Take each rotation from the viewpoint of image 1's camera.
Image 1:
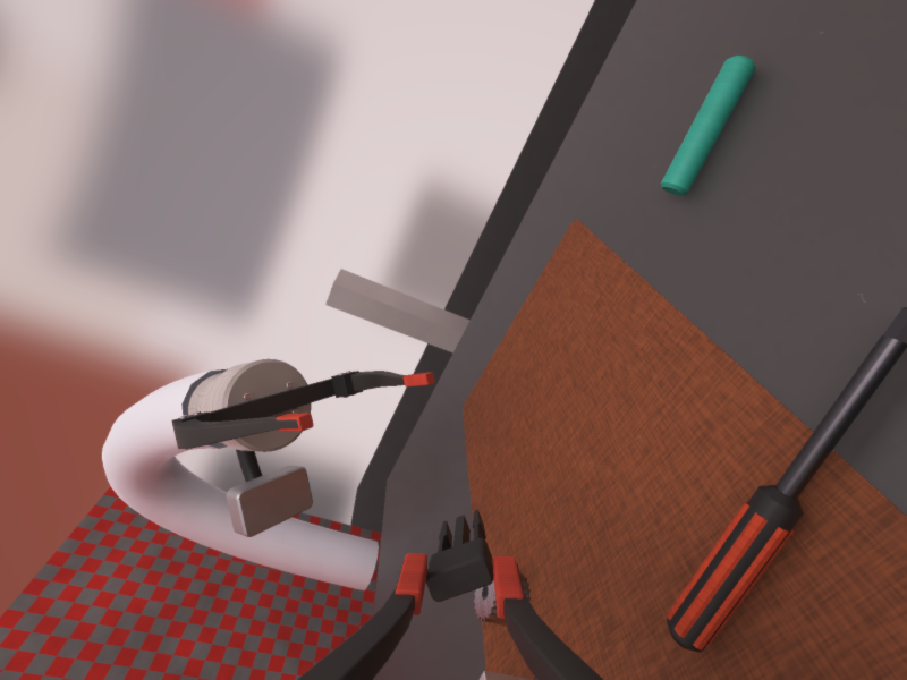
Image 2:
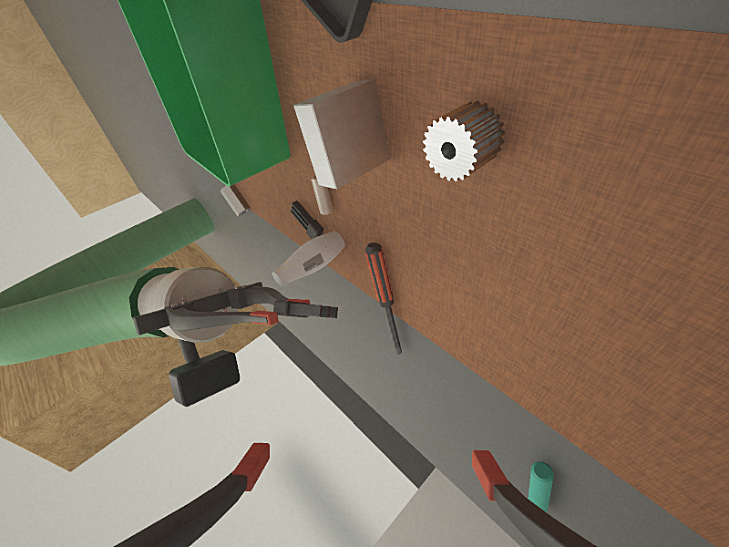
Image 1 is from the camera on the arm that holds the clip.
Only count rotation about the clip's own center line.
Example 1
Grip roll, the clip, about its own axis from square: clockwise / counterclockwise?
Counterclockwise
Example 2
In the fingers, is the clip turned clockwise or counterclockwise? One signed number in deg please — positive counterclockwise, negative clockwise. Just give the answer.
+22
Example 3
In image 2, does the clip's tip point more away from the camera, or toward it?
Toward
